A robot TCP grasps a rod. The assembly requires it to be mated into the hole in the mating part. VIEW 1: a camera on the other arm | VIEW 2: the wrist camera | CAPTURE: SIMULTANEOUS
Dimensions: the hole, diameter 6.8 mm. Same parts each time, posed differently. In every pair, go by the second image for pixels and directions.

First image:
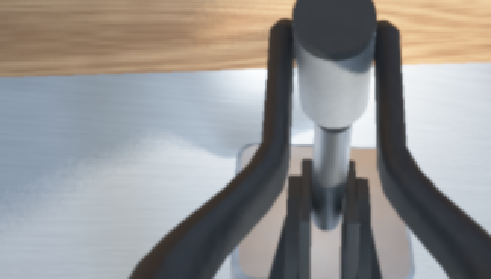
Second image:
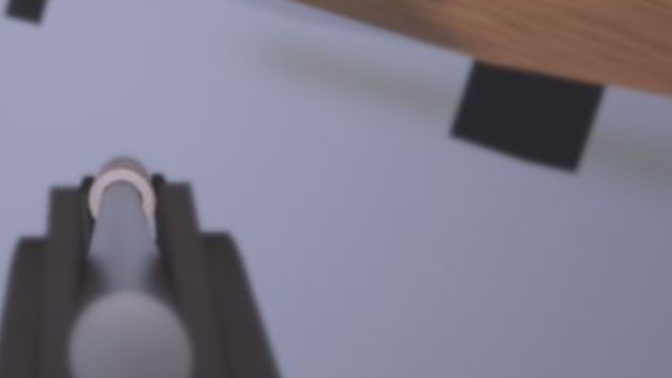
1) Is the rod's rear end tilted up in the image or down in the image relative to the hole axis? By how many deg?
Up, 1°
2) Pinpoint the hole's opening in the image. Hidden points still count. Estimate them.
[122, 200]

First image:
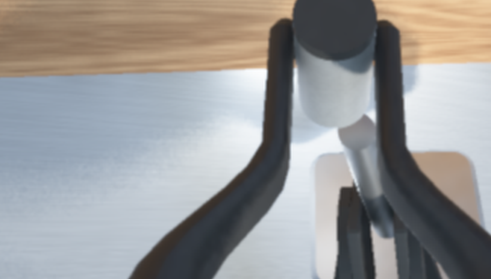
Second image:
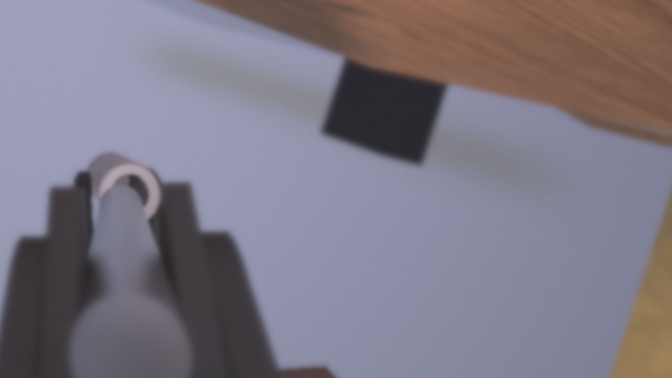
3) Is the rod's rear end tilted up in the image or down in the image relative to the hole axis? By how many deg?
Up, 1°
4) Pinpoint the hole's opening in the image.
[130, 193]

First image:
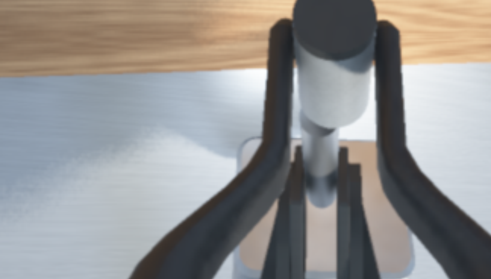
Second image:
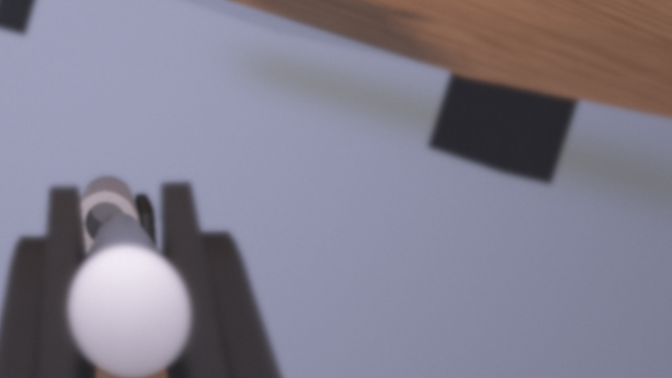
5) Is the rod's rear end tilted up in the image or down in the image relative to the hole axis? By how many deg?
Up, 6°
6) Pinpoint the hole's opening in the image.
[106, 223]

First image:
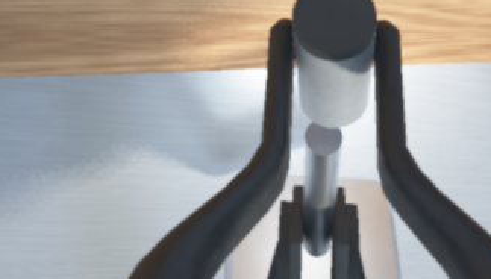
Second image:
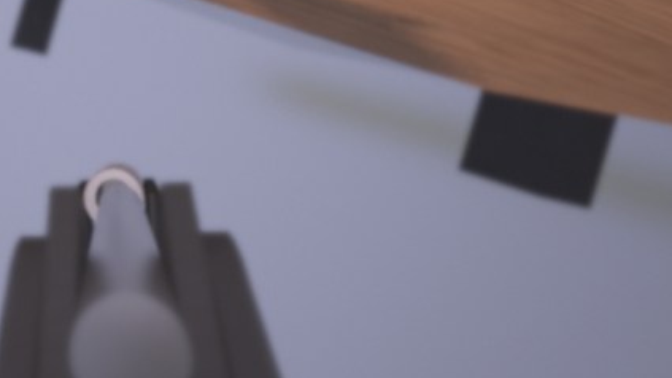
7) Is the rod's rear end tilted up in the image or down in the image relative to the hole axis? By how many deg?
Down, 2°
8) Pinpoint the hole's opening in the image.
[114, 197]

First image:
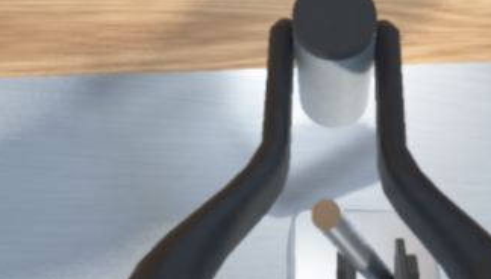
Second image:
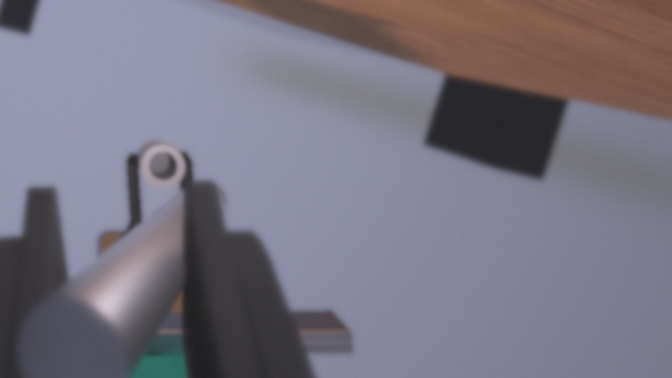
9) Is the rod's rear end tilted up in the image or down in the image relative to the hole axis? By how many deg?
Down, 2°
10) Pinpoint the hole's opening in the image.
[163, 165]
